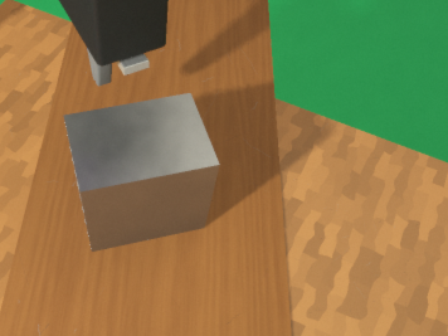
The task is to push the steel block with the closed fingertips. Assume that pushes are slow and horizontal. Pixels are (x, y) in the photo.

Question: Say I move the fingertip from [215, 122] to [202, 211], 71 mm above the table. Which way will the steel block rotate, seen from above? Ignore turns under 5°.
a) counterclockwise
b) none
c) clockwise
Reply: c
